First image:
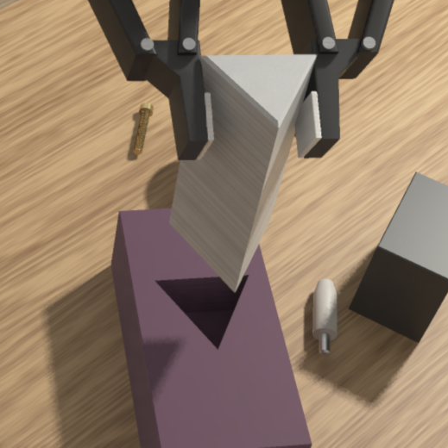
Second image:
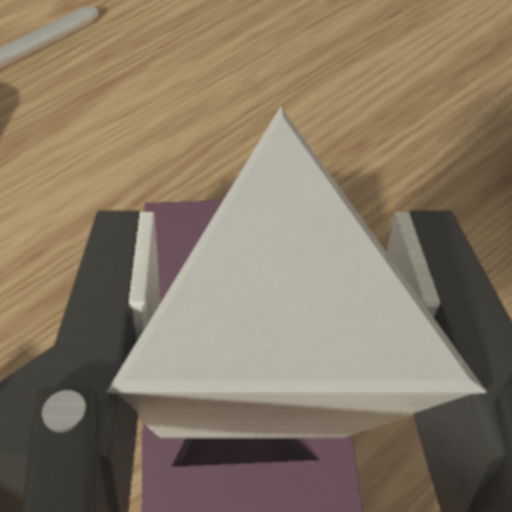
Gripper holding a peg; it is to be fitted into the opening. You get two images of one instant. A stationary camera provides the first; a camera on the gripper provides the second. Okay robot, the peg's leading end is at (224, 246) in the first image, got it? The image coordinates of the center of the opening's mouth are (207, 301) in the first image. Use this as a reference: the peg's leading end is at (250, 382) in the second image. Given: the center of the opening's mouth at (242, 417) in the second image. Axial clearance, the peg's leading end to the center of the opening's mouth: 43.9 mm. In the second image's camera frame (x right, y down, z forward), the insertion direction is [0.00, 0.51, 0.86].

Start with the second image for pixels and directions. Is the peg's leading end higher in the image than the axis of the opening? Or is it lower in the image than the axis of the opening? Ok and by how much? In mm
2.0 mm higher

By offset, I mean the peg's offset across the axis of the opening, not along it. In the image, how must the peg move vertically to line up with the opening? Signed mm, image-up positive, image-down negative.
-2.0 mm

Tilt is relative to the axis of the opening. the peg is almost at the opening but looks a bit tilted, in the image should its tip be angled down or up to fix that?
its tip should be angled down.

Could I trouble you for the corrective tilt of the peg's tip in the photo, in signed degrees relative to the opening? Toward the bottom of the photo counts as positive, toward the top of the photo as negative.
+3.4°

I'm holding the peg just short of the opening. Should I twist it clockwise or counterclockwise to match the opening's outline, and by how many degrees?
Counterclockwise, 2.4 degrees.

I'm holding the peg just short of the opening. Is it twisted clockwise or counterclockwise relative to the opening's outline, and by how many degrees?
Clockwise, 2.4 degrees.
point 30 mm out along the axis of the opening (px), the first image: (218, 262)
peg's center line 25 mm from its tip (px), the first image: (233, 206)
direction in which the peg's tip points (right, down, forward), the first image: [-0.05, 0.66, 0.75]
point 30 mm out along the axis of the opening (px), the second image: (247, 400)
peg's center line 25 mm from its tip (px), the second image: (256, 367)
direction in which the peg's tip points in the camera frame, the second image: [0.00, 0.46, 0.89]
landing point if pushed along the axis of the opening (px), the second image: (242, 410)
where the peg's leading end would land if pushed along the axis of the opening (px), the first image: (207, 304)
